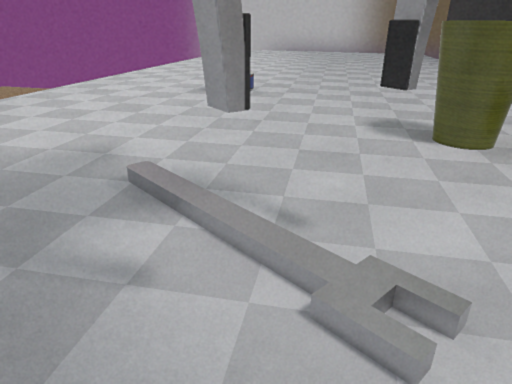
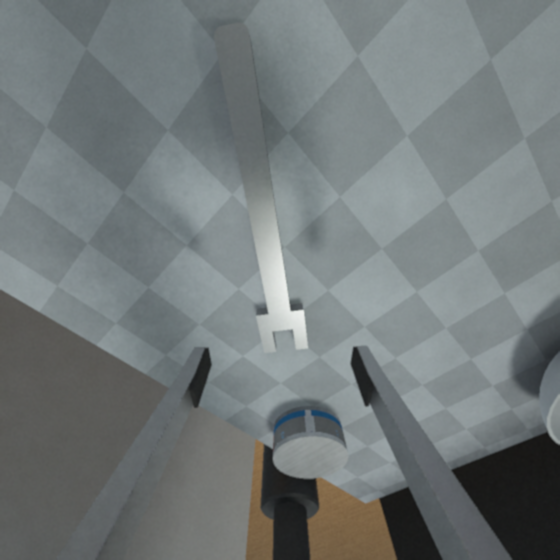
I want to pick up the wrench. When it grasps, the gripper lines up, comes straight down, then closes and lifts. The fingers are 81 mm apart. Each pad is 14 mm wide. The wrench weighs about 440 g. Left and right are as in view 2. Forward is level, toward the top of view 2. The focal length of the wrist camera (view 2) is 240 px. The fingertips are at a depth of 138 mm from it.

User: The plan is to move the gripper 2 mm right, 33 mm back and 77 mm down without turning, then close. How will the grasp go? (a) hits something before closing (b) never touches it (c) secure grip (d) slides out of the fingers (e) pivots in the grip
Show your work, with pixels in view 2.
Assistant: Open fingertips: (238, 322) and (326, 321)
Their height above the table: 5 mm
Way in: clear.
The fingers overlap it by 6 mm from their tips.
Width at the pads: 43 mm
Once gripped, the pads press on it about 10° from head-on.
Weight: about 440 g
Center of mass: (268, 245), 76 mm horizontally from the middle of where it's gripped
That's more twist than the pads can resist.
Answer: e

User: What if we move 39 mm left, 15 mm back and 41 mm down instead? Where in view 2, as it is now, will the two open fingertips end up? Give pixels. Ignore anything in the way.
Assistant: (174, 331) and (282, 330)
